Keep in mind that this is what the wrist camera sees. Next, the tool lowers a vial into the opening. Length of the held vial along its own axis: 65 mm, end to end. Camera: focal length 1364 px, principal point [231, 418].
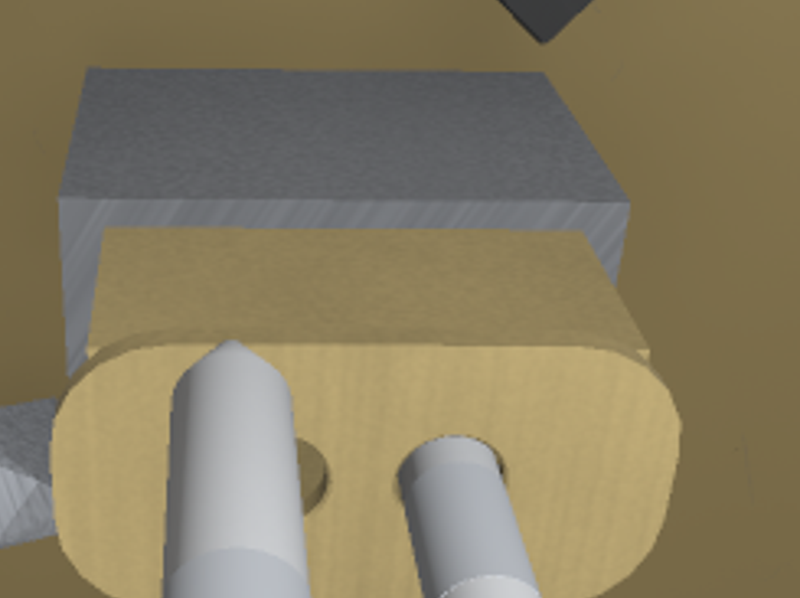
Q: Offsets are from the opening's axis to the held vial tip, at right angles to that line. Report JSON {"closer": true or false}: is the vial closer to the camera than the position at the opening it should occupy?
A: {"closer": true}
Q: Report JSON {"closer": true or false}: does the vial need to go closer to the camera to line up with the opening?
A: {"closer": false}
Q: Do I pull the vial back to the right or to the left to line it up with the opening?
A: right
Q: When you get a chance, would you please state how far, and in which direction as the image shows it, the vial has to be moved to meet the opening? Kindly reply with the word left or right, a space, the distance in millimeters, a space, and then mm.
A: right 3.1 mm
